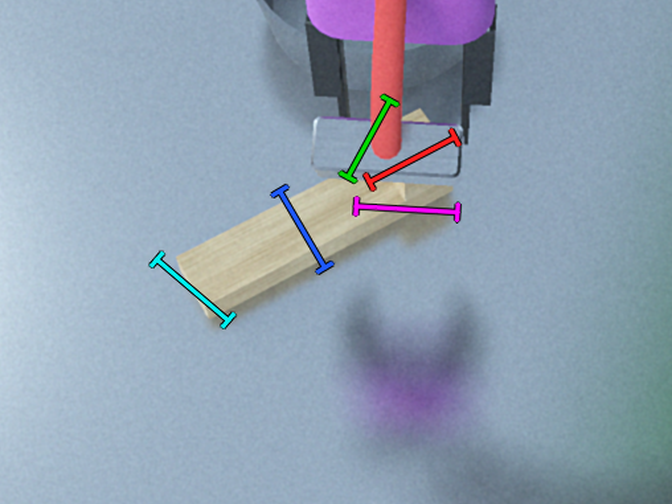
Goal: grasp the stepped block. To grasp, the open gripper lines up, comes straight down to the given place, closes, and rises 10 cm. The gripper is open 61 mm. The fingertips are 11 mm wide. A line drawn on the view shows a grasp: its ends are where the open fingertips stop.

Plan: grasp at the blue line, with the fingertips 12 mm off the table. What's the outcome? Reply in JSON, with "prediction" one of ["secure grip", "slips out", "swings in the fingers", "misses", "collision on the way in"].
{"prediction": "secure grip"}
